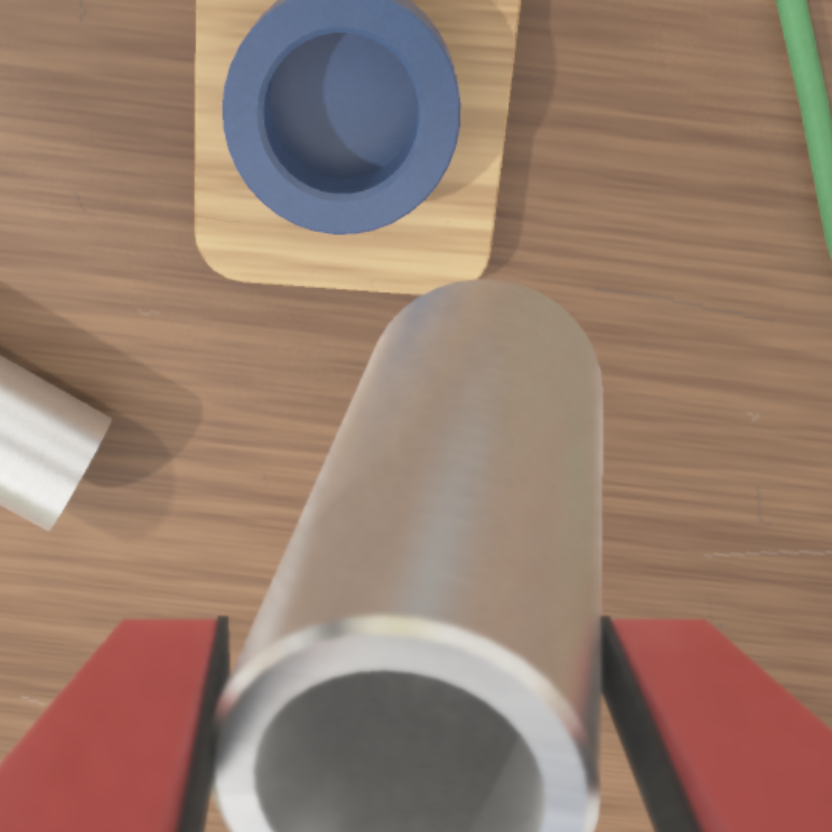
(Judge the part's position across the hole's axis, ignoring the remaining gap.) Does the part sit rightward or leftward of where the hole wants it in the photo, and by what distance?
Rightward, 19 mm

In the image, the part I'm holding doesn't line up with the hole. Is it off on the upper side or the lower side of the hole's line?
lower

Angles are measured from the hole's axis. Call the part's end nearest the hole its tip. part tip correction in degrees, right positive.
-8
